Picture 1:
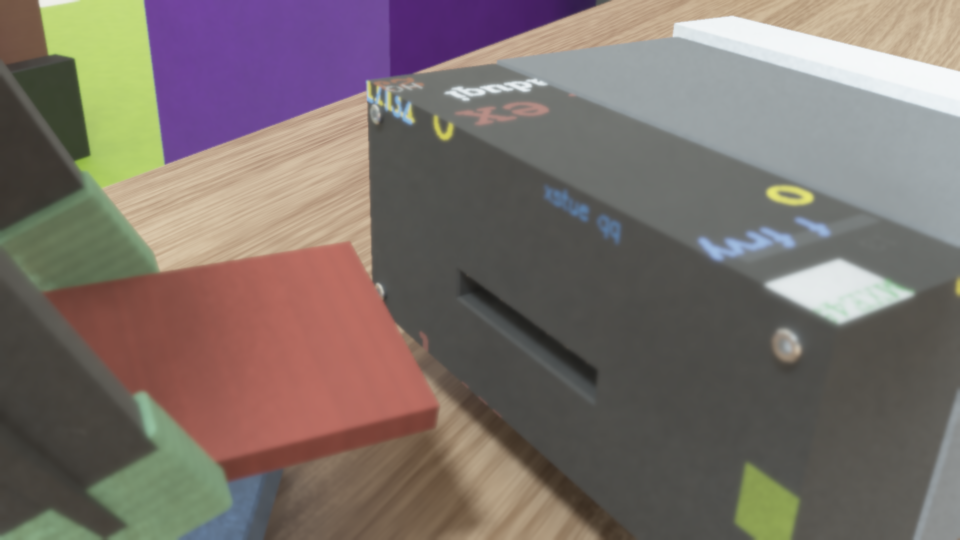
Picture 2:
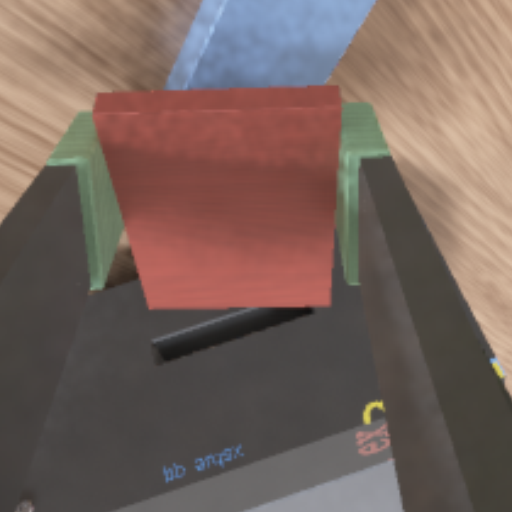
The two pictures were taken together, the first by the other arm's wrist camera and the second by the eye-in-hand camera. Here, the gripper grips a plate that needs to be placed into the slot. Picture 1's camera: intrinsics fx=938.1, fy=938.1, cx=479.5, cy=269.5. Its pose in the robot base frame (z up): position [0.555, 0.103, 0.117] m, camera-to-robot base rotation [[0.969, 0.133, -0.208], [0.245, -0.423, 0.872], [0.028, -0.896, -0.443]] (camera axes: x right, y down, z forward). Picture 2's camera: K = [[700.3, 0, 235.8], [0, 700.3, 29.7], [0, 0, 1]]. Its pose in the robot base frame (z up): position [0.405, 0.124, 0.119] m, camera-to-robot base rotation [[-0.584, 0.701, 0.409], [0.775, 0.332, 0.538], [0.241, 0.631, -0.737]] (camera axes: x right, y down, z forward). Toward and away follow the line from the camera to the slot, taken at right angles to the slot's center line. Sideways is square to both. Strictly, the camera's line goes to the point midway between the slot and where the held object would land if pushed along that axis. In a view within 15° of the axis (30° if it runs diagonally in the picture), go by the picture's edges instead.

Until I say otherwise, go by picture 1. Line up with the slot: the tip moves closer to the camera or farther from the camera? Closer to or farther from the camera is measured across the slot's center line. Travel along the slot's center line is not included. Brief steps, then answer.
Picture 1: tip at (390, 327), slot at (519, 330)
Picture 2: tip at (239, 297), slot at (232, 326)
Let g be the gap along the axis, d the offset away from picture 1's camera, and s the offset downward in picture 1
s ≈ -6.6 mm
In picture 1 it looks 19.8 mm out along the axis: 0.85 g + 0.52 d + 0.01 s = 19.8
In picture 2 it looks 3.7 mm across the axis (right is positive): 0.89 d - 0.45 s = 3.7
Solving: g = 22.9 mm, d = 0.8 mm
Answer: Closer
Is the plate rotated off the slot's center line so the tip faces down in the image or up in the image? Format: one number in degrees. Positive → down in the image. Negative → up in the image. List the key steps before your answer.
Tip at (390, 327)
30 mm back along its center line: (201, 366)
If it were straight, that would be at (207, 379)
The difference has a component of 14.4 px up in the image
At about 6.81 px/mm, that's 14.4 / 6.81 = 2.1 mm
Its back end leans asin(2.1 / 30) = 4° that way, so its tip points down in the image
Answer: 4
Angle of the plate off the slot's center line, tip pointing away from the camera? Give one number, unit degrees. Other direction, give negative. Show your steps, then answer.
If it were straight, the plate would be seen about 66° from end-on
It's seen about 72° from end-on
Its back end leans 72 - 66 = 6° farther from the camera, so its tip points closer to the camera
Answer: -6
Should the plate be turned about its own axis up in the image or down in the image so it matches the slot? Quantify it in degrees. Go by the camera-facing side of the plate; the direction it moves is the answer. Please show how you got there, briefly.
Across its tip, its midline runs from (349, 252) to (438, 416)
Matched to the slot, that would run from (349, 276) to (440, 390)
So it's rolled about 15° down in the image
Answer: Up, 15 deg
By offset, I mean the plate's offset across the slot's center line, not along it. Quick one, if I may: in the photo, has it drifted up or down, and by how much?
Up, 6.6 mm
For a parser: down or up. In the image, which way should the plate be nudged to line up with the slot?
down
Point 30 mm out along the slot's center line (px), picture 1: (362, 378)
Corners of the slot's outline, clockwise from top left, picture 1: (457, 270), (595, 371), (592, 401), (457, 297)
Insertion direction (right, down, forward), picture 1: [0.84, -0.22, 0.50]
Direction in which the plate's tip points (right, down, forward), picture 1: [0.90, -0.17, 0.41]
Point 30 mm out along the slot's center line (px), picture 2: (208, 267)
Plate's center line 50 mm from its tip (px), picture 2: (223, 157)
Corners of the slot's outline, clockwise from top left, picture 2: (152, 341), (306, 291), (313, 311), (156, 363)
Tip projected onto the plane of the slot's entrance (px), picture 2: (254, 340)
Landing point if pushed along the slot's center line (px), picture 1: (506, 294)
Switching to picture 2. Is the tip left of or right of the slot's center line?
Right
